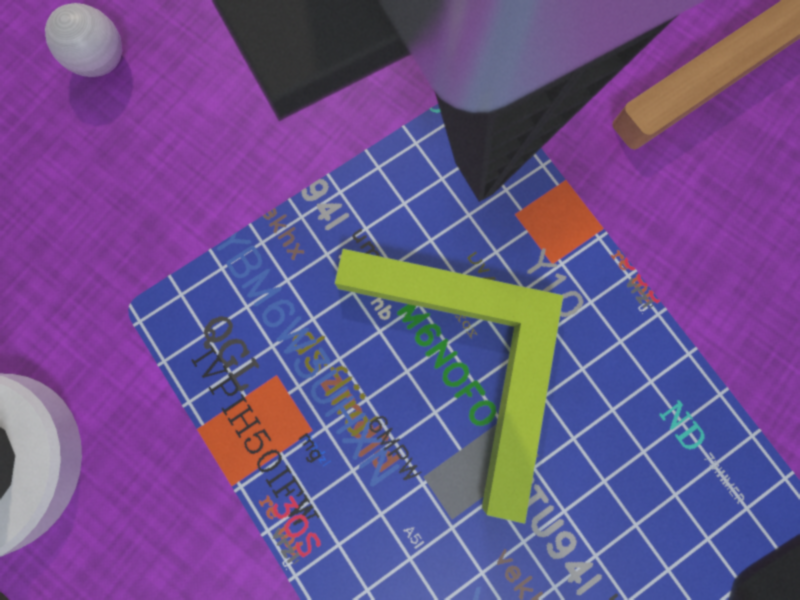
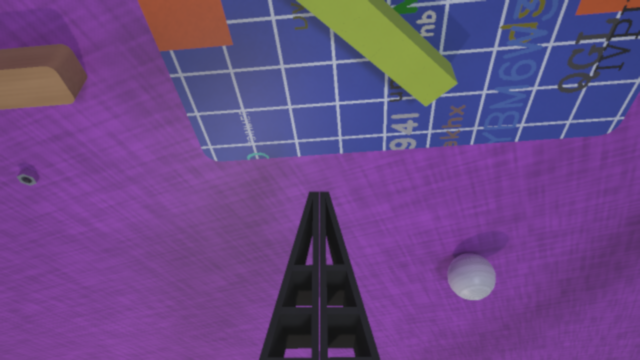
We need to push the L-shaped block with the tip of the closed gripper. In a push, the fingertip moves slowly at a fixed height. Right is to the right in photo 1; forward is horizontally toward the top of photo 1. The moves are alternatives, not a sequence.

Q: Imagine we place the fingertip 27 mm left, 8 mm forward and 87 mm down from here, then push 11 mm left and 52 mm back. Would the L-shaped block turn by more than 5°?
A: Yes

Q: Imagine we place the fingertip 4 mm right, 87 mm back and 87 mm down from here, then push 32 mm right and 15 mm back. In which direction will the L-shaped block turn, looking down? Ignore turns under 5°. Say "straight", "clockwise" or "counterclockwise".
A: counterclockwise

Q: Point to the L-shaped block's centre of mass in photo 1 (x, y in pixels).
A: (479, 348)
